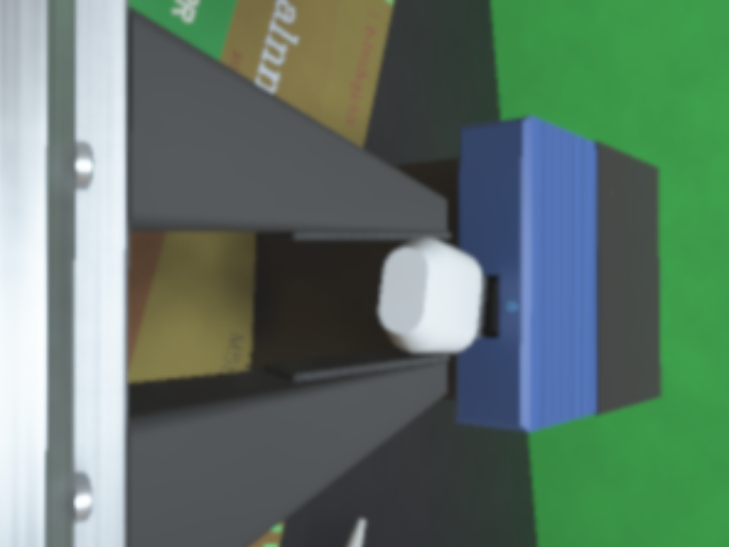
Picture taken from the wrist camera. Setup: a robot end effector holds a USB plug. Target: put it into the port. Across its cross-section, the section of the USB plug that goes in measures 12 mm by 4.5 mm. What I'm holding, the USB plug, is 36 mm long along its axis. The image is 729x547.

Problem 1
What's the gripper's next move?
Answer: Swing the USB plug's rear end 4° down in the image and 18° farther from the camera, pivoting on its tip. Turn it 3° counterclockwise, as seen from its rear end. Shift the USB plug 1.4 mm closer to the camera. Then push it straight in.
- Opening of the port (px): (489, 306)
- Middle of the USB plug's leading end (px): (472, 306)
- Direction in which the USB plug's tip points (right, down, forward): [0.26, 0.17, 0.95]
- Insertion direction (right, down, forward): [0.55, 0.09, 0.83]
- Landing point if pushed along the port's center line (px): (483, 306)
